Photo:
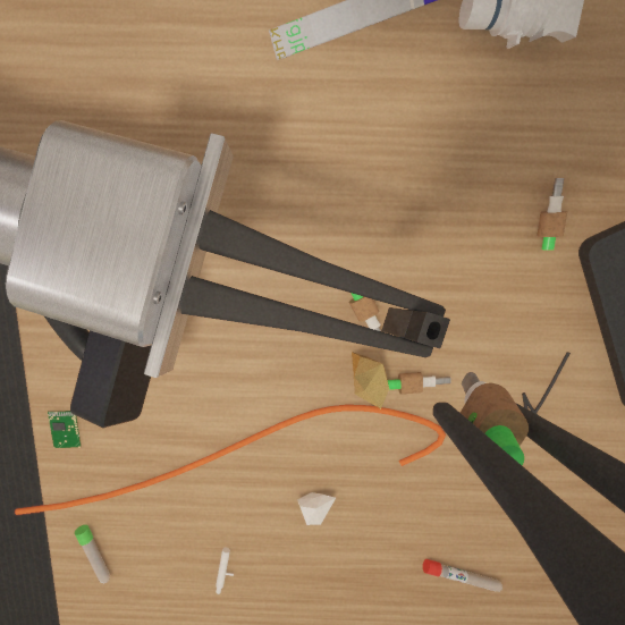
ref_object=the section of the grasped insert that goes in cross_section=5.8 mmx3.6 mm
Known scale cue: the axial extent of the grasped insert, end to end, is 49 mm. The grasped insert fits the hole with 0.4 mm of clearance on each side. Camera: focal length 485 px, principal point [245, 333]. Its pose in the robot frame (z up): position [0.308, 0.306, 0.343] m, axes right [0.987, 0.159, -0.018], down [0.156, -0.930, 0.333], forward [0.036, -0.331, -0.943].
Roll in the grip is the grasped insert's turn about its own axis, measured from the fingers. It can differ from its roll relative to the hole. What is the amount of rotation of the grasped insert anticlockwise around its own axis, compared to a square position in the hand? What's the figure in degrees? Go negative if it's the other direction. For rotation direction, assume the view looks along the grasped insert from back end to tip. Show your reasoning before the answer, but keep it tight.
Across its tip, its midline runs from [464, 387] to [473, 372]
Square in the fingers, that would run from [467, 388] to [470, 371]
So it's rolled about 20° clockwise
=> -20
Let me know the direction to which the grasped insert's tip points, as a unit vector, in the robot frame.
[0.24, 0.00, -0.97]
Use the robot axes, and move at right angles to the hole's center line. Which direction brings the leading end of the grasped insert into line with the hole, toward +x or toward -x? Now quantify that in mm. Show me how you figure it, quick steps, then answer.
Move toward the bottom of the picture ≈ -12.3 mm, along [-0.14, -0.96, 0.24]
Move away from the viewer ≈ -7.9 mm, along [0.99, -0.14, 0.03]
x: -12.3 × -0.14 + -7.9 × 0.99 = -6.1 mm
=> 6.1 mm -x
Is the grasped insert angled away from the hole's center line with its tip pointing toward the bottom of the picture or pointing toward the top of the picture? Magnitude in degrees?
15° up
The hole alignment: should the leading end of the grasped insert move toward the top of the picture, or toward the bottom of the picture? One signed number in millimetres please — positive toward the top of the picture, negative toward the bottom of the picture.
12.3
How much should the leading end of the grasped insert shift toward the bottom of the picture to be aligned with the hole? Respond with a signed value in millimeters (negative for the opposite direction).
-12.3
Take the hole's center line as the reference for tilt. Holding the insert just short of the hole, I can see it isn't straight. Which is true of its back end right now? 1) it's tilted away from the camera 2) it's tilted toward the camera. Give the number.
2
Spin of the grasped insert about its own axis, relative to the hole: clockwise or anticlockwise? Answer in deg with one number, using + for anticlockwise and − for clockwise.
-5
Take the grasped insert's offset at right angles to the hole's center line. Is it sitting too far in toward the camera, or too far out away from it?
Too far out away from it
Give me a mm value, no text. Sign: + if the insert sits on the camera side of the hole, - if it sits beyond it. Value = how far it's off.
-7.9
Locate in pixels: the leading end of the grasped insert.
[468, 380]
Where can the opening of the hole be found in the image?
[433, 330]
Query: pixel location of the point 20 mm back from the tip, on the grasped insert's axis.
[481, 406]
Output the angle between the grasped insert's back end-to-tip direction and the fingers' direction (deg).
16
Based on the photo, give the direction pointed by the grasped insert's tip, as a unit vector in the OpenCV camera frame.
[0.25, -0.28, 0.93]
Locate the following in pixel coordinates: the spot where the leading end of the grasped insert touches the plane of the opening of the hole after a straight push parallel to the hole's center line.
[443, 369]
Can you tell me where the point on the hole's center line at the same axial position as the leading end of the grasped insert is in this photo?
[458, 336]
